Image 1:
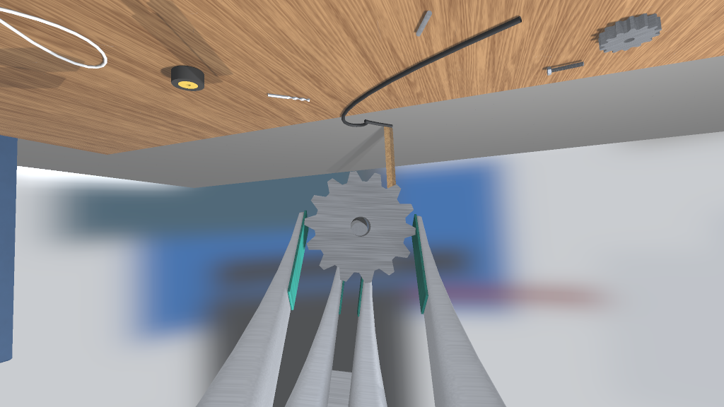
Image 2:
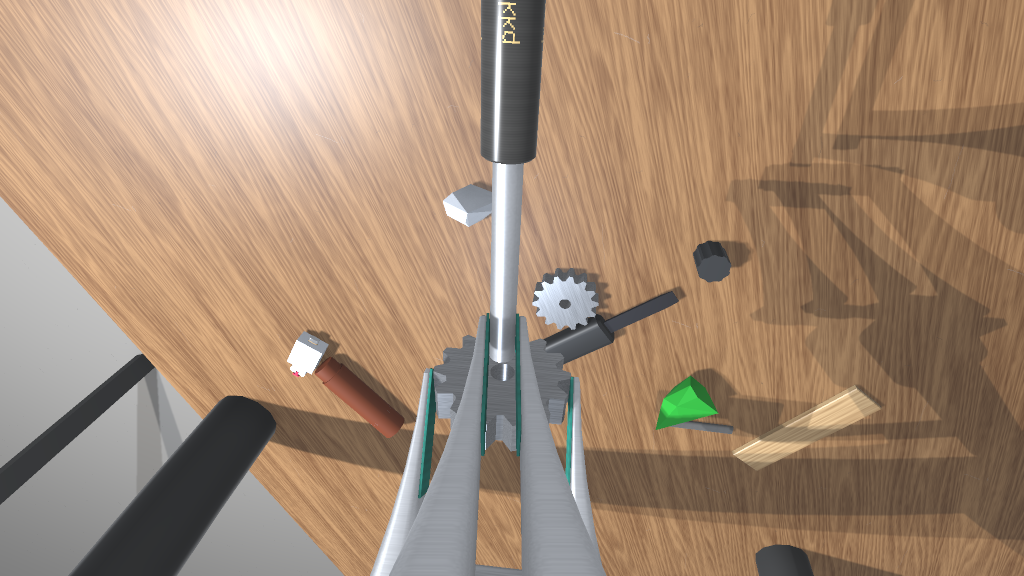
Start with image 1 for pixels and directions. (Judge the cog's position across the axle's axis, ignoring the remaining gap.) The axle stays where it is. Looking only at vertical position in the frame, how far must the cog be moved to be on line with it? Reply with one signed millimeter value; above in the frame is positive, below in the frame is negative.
-2.3 mm

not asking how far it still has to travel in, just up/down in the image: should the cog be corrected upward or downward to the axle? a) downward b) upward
a

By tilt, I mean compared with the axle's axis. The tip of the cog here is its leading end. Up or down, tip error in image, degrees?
Down 2°

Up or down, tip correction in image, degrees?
Up 2°
